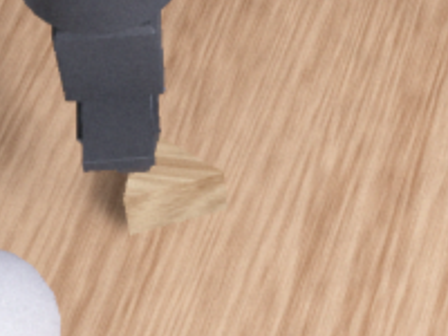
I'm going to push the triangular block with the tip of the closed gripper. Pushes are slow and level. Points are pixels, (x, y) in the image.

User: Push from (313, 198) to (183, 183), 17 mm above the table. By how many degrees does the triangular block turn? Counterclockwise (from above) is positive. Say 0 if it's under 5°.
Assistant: 0
